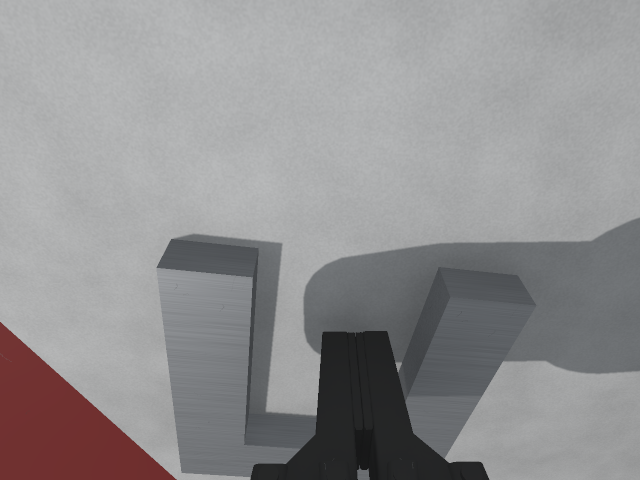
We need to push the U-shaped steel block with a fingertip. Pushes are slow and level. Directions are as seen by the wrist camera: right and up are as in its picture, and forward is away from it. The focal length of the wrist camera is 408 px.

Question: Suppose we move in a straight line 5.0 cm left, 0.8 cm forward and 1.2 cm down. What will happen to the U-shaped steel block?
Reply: It slides, and turns counterclockwise by about 15° (seen from above).

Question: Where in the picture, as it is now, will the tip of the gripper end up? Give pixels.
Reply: [206, 382]

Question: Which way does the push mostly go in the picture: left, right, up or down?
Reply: left

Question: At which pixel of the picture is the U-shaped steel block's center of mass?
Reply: [321, 402]

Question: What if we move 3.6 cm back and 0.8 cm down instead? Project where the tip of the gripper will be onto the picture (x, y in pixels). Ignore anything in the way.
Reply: [365, 427]
